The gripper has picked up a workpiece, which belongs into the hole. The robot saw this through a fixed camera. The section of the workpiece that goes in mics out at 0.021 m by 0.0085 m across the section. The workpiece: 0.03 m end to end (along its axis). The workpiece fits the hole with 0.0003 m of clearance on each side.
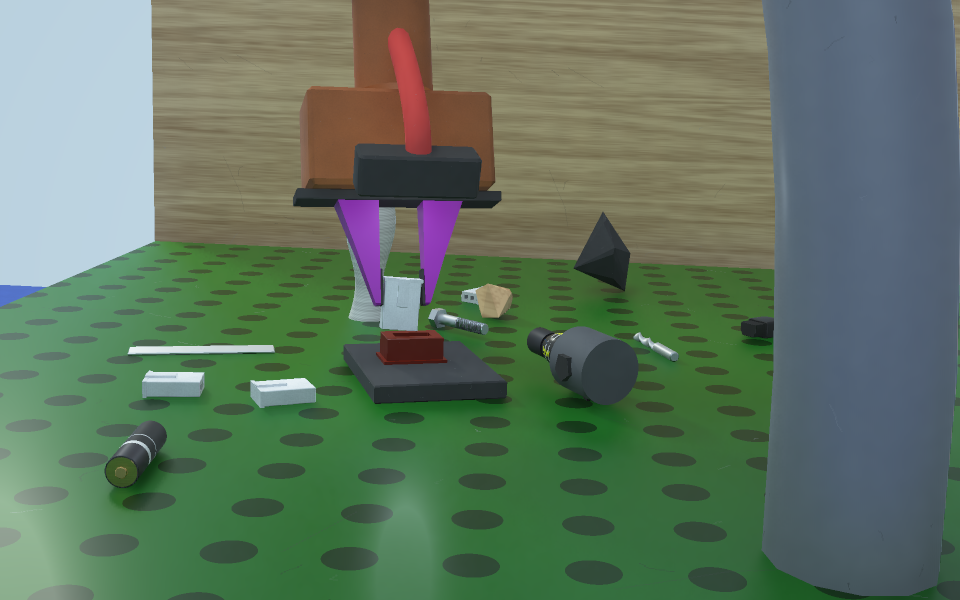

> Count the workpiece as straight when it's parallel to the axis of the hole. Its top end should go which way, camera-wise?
Toward the camera.
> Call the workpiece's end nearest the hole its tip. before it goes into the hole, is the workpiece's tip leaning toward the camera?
yes
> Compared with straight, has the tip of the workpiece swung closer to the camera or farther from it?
closer
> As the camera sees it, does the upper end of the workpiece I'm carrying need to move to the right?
No
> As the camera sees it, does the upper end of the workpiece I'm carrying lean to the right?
Yes
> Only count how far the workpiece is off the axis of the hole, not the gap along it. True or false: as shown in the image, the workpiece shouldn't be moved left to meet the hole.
True
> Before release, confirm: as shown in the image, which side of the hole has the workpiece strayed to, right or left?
Left
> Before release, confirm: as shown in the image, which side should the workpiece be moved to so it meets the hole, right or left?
Right
